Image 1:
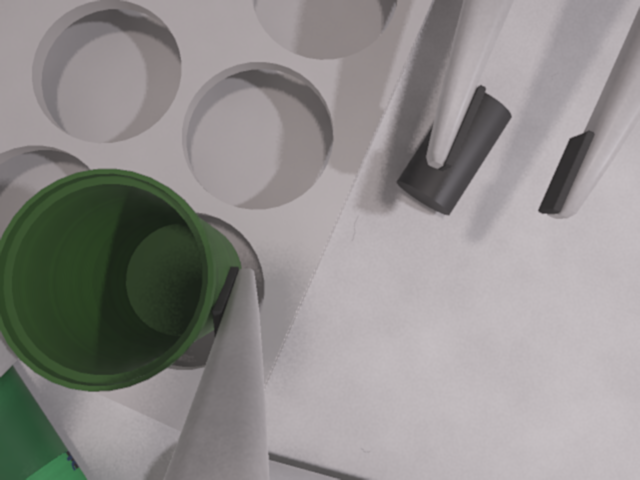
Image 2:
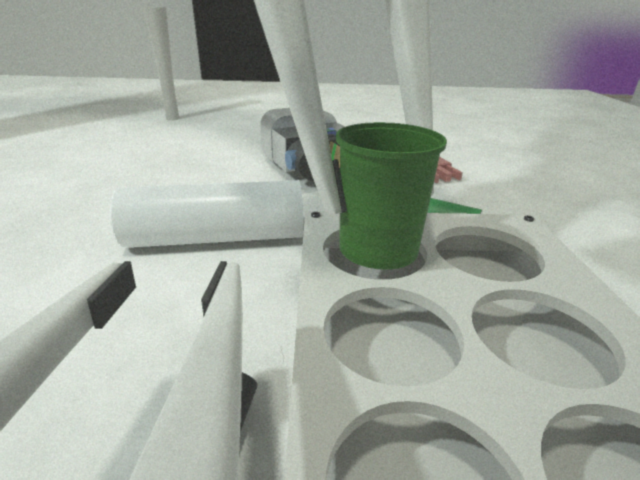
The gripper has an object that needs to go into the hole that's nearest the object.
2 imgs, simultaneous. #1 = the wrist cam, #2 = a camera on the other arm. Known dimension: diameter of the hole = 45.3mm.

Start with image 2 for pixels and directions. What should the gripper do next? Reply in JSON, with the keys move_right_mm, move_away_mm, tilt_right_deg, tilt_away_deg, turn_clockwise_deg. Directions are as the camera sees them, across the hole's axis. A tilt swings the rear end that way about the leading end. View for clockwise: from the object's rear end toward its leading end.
{"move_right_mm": -1.7, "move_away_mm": 2.5, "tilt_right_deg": 0, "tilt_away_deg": 0, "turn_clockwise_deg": 0}
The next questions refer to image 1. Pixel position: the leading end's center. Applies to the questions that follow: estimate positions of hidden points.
[183, 279]
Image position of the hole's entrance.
[186, 289]
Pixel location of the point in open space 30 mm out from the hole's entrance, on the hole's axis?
[145, 291]
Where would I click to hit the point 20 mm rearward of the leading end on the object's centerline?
[158, 278]
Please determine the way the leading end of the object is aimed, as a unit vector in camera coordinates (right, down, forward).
[0.00, 0.10, 0.99]
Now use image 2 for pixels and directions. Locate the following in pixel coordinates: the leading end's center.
[378, 247]
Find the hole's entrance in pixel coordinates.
[374, 248]
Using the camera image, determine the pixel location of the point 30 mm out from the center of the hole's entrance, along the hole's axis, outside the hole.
[380, 185]
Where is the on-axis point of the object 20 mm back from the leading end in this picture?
[383, 205]
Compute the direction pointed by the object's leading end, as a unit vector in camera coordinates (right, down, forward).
[-0.02, 0.87, 0.50]
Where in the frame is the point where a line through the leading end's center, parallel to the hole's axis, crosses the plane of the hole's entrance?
[378, 252]
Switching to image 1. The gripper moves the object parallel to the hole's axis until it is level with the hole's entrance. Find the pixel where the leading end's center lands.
[186, 279]
